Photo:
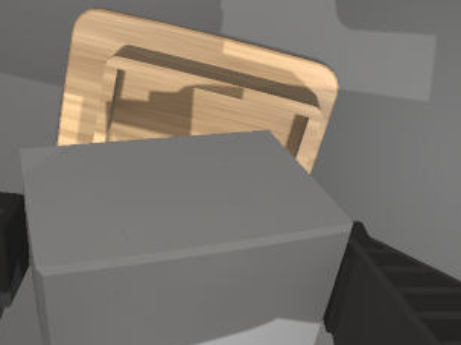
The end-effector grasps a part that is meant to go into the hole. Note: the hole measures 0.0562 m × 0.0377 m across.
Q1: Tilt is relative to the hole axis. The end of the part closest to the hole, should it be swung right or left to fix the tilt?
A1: It should be swung right.

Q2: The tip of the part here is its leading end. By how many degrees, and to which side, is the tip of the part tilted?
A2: 26° to the left

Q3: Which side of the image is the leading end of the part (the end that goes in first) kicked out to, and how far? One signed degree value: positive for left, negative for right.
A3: 26°

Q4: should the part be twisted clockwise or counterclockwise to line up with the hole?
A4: clockwise

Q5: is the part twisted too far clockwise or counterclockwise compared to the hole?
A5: counterclockwise

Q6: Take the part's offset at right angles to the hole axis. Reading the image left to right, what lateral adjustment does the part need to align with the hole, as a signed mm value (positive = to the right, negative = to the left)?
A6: +8.4 mm

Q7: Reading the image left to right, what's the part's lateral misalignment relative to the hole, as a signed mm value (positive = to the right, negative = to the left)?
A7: -8.4 mm

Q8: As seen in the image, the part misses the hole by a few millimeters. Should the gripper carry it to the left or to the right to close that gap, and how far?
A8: To the right, 8.4 mm

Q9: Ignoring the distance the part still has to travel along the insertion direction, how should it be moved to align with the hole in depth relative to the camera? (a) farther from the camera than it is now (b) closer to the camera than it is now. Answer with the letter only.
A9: a

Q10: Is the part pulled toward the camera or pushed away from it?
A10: pulled
